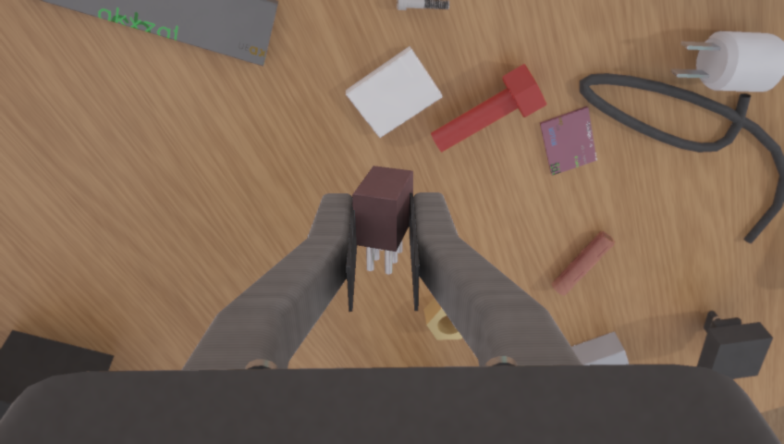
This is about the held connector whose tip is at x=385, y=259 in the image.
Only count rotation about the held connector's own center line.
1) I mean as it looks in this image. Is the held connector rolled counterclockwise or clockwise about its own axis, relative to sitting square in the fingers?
Clockwise

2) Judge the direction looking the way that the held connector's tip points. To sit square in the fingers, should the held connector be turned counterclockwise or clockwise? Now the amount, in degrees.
17.1 deg counterclockwise
